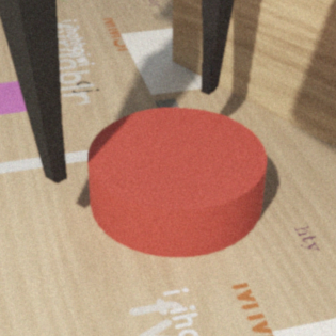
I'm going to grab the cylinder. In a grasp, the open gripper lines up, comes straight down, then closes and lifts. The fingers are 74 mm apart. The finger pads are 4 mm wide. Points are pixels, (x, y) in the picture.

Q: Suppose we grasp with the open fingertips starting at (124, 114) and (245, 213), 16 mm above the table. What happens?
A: It's held firmly, and lifts cleanly.
